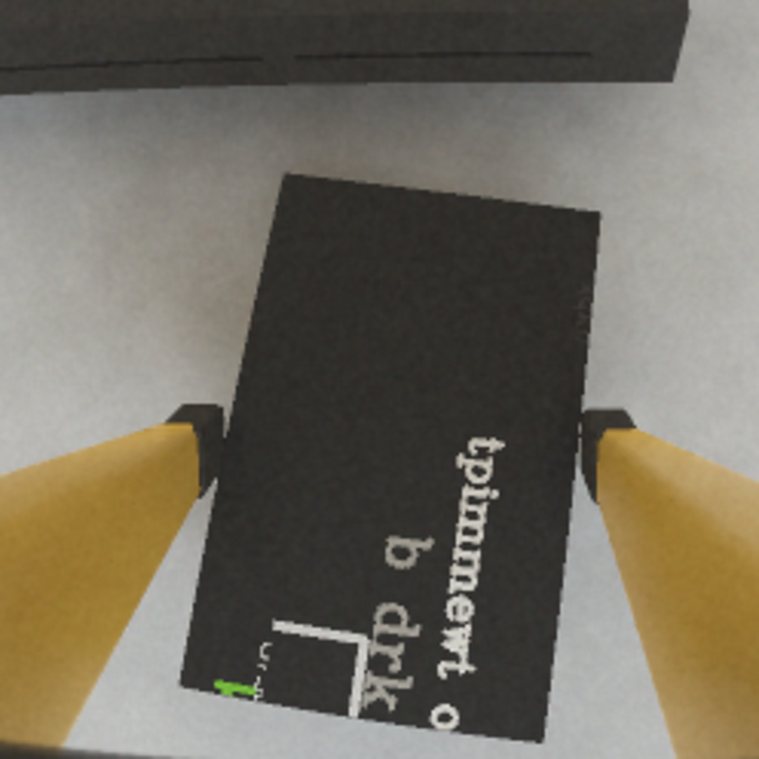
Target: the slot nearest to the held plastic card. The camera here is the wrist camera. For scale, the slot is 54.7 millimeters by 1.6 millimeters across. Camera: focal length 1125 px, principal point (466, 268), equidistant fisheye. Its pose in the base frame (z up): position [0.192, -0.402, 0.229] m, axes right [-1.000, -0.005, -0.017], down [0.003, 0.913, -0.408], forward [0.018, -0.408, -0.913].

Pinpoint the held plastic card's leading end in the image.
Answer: (441, 192)

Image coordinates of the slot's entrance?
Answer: (443, 54)

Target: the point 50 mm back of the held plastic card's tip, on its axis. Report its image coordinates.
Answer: (394, 483)

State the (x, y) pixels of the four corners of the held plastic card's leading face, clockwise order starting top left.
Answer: (291, 173), (593, 210), (592, 212), (292, 175)

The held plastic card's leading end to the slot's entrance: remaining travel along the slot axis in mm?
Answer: 29.5 mm

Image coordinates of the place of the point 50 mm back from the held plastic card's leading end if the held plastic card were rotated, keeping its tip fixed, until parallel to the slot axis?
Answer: (436, 486)

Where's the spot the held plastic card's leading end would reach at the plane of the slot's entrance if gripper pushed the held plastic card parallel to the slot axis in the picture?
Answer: (443, 48)

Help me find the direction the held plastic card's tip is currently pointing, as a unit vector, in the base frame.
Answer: [-0.13, -0.99, 0.00]

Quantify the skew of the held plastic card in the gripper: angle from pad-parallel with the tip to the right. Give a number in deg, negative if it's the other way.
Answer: 7

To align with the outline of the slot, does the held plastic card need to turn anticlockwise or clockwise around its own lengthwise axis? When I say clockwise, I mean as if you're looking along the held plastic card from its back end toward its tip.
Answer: Anticlockwise

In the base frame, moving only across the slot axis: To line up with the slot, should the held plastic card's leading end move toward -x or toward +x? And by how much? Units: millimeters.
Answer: +x, 0.1 mm

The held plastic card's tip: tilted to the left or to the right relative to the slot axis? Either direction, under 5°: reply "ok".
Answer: Right

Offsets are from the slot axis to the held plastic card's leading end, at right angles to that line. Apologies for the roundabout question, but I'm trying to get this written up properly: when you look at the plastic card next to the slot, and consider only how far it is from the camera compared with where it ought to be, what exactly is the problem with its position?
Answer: It's too close to the camera

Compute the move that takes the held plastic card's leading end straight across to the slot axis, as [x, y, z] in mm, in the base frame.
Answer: [0.1, 0.0, -2.0]

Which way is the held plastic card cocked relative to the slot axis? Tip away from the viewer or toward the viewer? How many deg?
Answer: 0°
